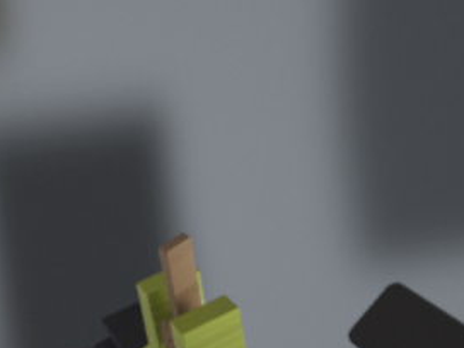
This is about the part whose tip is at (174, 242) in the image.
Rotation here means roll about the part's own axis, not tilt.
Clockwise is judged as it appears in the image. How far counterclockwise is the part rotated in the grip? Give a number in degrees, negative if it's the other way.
11
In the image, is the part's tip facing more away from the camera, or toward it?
toward
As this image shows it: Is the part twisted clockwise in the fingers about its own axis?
no
